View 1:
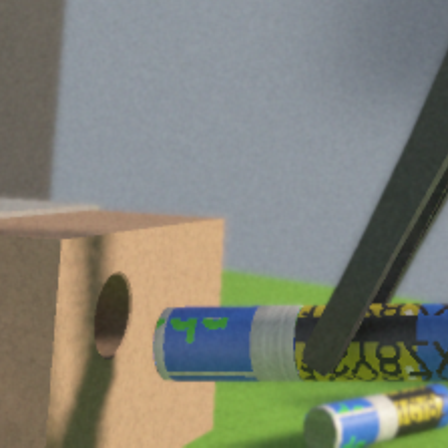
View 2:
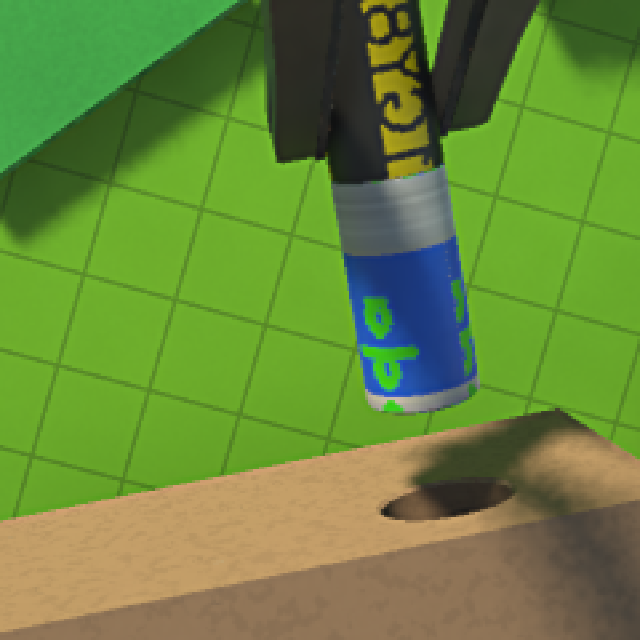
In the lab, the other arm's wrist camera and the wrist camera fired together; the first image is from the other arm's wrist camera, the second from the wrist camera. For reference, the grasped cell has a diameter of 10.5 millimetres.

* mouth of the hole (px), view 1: [114, 315]
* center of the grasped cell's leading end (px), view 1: [166, 343]
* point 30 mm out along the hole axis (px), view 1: [303, 332]
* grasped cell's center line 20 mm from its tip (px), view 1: [294, 343]
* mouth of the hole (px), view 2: [446, 498]
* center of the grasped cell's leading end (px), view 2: [424, 397]
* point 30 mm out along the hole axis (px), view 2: [389, 175]
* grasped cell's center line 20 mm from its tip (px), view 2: [389, 187]
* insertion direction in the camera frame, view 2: [0.18, 0.98, 0.08]
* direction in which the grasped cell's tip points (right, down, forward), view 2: [0.18, 0.97, 0.17]
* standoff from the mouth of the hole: 8.8 mm
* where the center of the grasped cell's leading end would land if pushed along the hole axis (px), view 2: [440, 489]
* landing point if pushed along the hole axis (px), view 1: [111, 338]
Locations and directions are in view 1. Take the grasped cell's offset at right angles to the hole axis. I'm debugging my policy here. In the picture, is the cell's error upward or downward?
Downward
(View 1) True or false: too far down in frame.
True
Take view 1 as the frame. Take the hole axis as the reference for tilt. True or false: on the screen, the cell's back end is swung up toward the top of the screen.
True
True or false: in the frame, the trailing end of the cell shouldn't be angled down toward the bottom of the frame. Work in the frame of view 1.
False
